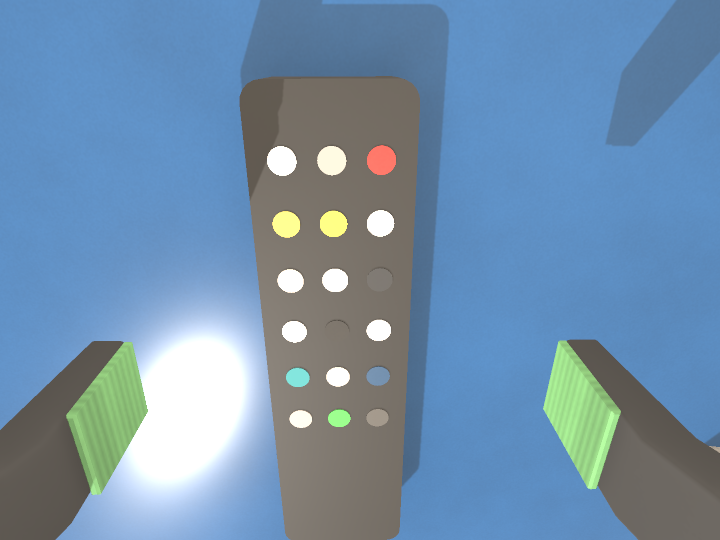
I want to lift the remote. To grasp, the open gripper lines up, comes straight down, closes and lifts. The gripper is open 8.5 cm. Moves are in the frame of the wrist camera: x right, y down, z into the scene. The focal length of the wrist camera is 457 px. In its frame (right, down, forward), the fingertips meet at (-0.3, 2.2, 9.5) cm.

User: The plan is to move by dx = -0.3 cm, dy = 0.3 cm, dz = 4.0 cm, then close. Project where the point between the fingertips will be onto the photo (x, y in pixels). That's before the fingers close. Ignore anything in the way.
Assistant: (342, 354)

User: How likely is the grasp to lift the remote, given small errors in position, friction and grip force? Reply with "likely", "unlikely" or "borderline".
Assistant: borderline

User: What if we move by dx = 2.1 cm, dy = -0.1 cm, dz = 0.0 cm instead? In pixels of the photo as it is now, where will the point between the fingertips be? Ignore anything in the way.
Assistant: (450, 371)
